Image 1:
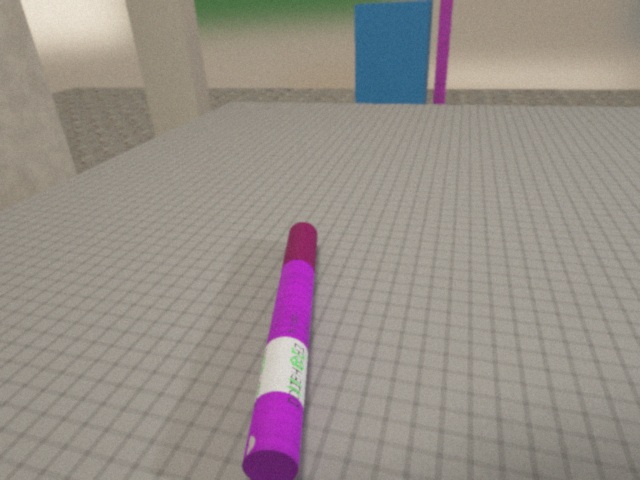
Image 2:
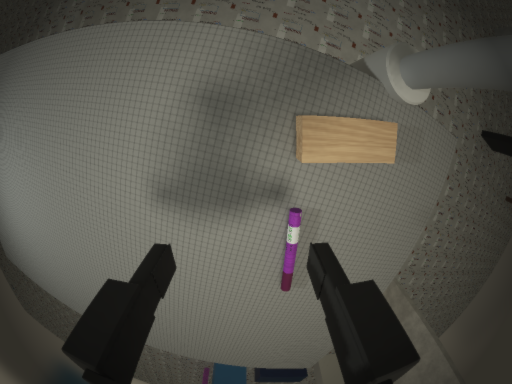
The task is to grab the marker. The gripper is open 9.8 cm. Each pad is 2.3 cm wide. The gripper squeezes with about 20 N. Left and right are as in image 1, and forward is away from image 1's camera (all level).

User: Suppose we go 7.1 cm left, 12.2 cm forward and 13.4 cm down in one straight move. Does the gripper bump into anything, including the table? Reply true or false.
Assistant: true
